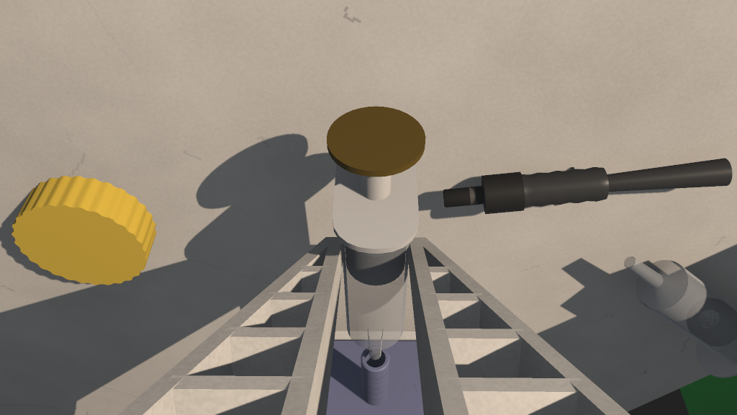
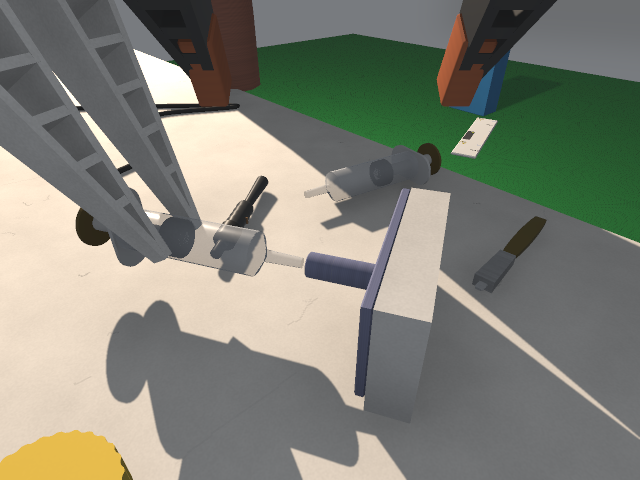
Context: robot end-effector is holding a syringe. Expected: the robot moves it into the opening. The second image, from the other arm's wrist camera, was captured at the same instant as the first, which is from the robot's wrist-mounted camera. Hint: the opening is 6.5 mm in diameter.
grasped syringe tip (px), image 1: (375, 354)
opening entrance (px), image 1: (375, 357)
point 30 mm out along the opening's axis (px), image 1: (375, 304)
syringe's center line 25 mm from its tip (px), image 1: (375, 310)
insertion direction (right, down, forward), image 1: [0.01, 0.68, 0.74]
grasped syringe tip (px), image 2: (302, 263)
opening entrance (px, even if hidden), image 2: (308, 264)
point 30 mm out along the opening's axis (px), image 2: (230, 248)
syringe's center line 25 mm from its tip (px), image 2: (237, 249)
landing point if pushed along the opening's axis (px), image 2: (308, 264)
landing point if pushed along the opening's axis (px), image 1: (375, 357)
